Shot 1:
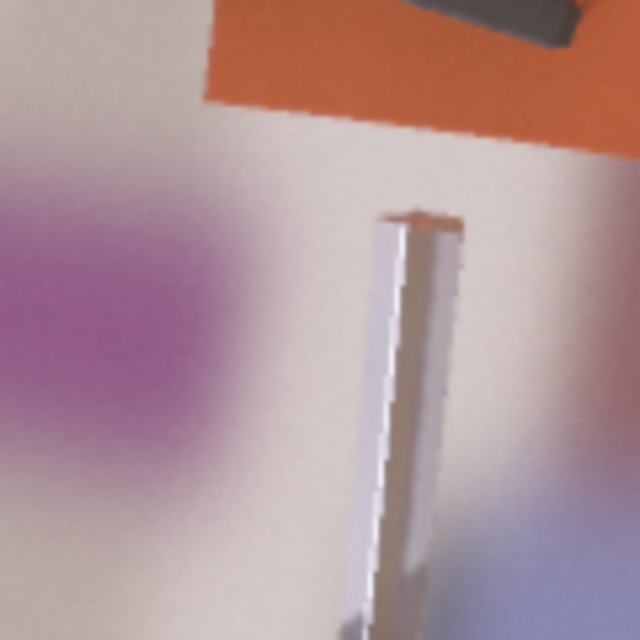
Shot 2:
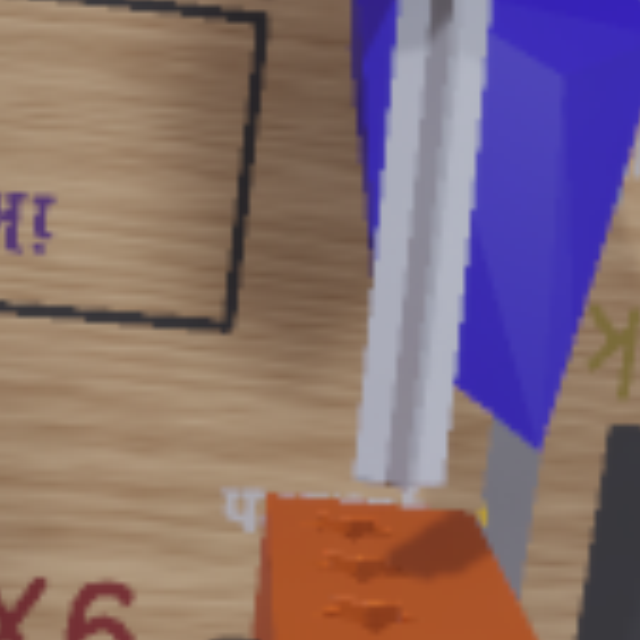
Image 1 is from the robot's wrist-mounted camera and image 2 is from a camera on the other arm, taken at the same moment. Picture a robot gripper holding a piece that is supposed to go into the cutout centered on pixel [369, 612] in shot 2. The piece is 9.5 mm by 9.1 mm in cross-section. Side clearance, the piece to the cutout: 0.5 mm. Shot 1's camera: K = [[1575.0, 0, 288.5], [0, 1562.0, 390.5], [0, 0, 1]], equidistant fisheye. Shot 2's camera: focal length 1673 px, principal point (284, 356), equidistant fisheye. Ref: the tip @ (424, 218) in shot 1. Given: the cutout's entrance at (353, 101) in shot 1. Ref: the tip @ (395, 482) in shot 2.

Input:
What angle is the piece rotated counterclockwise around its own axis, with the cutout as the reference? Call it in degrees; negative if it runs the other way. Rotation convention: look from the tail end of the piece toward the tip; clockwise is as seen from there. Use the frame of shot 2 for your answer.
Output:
7
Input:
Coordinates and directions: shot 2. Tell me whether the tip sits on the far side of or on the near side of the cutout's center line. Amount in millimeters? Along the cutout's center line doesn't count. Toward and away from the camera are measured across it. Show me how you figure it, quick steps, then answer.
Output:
Shot 2: tip at (395, 482), cutout at (369, 612)
Shot 1: tip at (424, 218), cutout at (353, 101)
Let g be the gap along the axis, d the offset away from shot 2's camera, and s the offset to the right in shot 2
s ≈ 1.0 mm
In shot 2 it looks 13.8 mm out along the axis: 0.95 g + 0.31 d = 13.8
In shot 1 it looks 8.8 mm across the axis (right is positive): 0.99 d - 0.17 s = 8.8
Solving: g = 11.6 mm, d = 9.1 mm
Answer: 9.1 mm to the far side
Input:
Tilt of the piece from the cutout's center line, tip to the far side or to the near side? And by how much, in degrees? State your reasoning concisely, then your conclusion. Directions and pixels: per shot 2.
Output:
If it were straight, the piece would be seen about 77° from end-on
It's seen about 80° from end-on
Its tail end leans 80 - 77 = 3° to the far side, so its tip points to the near side
Answer: 3° to the near side
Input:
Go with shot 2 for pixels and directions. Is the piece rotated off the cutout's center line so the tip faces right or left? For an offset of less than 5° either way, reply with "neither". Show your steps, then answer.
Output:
Tip at (395, 482)
30 mm back along its center line: (423, 194)
If it were straight, that would be at (428, 195)
The difference has a component of 4.9 px left
At about 9.79 px/mm, that's 4.9 / 9.79 = 0.5 mm
Its tail end leans asin(0.5 / 30) = 1° that way, so its tip points right
Answer: neither
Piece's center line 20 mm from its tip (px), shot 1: (407, 400)
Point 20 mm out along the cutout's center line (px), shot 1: (327, 291)
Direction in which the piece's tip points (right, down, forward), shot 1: [0.06, -0.93, -0.36]
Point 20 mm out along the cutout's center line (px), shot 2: (393, 419)
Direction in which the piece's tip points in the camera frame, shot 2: [-0.09, 0.99, 0.11]
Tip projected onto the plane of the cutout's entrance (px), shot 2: (382, 587)
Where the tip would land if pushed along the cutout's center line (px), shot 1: (441, 109)
